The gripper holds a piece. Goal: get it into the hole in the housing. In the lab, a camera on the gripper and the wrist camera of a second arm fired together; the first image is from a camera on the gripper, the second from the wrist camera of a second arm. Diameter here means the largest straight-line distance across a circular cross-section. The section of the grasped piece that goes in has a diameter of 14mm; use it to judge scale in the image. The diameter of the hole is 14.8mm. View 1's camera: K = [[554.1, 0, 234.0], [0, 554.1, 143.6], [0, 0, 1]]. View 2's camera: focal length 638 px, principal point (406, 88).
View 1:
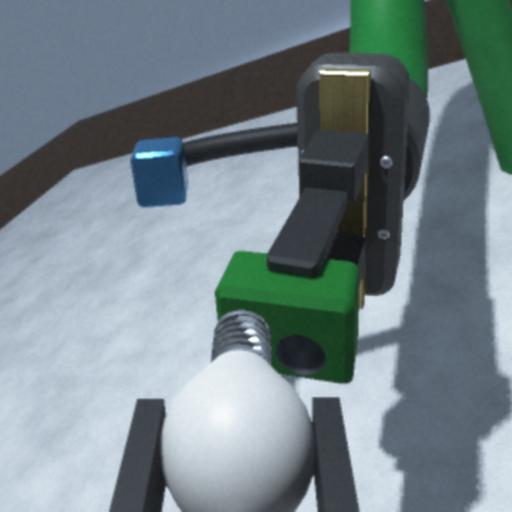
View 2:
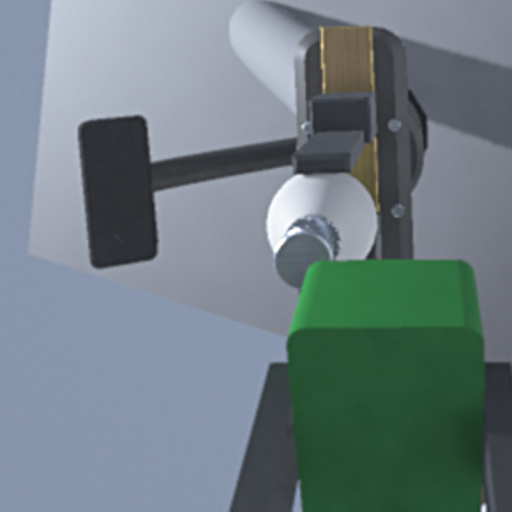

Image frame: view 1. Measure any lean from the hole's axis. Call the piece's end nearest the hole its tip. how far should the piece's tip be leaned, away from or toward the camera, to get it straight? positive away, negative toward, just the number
-5°

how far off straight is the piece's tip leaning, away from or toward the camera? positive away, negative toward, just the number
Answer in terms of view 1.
+5°

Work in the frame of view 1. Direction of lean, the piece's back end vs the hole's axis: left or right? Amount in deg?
Right, 13°

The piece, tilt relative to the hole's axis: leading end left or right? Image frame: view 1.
Left

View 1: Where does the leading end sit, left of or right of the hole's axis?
Left

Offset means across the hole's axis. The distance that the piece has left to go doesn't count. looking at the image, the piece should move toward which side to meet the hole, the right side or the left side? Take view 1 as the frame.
the right side

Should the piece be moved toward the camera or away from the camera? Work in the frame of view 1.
away from the camera
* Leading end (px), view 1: (242, 332)
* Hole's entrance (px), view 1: (300, 355)
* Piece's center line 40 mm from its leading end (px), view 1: (236, 486)
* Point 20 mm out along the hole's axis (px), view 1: (287, 410)
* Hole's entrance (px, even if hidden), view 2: (416, 367)
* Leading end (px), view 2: (303, 261)
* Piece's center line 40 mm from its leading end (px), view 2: (327, 214)
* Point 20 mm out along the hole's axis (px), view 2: (417, 303)
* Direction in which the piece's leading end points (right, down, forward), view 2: [-0.01, 0.06, -1.00]
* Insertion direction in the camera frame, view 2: [-0.02, 0.30, -0.95]
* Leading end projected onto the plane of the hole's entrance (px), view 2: (283, 324)
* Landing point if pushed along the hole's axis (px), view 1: (262, 278)
